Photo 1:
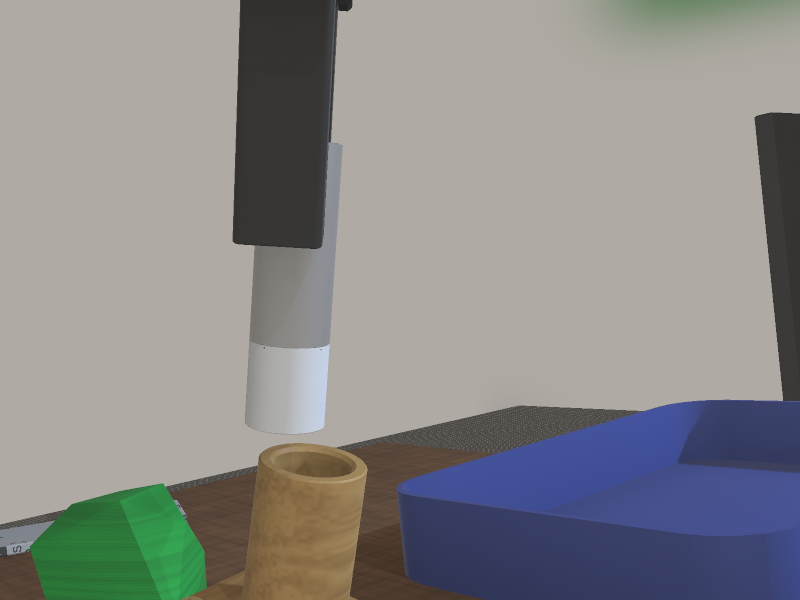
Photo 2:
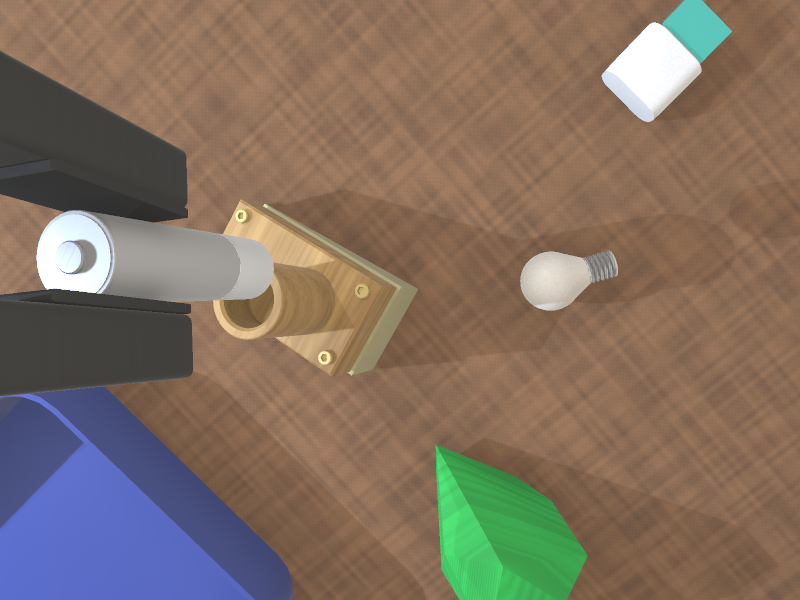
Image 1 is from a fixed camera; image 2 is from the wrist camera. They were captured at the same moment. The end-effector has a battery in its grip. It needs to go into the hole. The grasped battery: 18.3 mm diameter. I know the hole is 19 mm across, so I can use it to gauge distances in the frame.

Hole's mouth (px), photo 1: (313, 461)
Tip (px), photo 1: (284, 424)
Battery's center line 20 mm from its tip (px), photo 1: (289, 339)
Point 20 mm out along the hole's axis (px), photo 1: (324, 381)
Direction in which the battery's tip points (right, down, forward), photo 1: [-0.07, 0.99, 0.13]
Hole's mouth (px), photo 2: (246, 299)
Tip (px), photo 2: (246, 269)
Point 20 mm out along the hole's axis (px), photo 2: (208, 297)
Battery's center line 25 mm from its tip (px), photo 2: (198, 265)
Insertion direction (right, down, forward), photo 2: [0.30, 0.02, 0.95]
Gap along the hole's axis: 11.0 mm
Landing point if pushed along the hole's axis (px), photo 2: (266, 271)
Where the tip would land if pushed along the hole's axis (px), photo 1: (279, 469)
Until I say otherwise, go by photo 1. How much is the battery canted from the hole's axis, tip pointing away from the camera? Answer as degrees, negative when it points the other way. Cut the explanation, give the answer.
-3
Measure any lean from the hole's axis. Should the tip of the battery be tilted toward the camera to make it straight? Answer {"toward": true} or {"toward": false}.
{"toward": false}
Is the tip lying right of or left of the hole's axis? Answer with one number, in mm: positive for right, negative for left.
-7.9
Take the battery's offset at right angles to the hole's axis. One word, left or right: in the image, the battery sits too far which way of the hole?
left
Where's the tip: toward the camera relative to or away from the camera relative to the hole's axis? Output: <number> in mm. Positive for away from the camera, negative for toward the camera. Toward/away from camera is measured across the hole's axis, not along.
-8.2
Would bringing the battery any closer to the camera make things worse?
Yes
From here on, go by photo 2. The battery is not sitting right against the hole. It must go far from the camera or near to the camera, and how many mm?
Far from the camera, by 6.3 mm.
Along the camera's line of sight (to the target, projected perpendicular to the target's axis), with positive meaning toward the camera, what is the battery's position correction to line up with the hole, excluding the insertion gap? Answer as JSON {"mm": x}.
{"mm": -6.3}
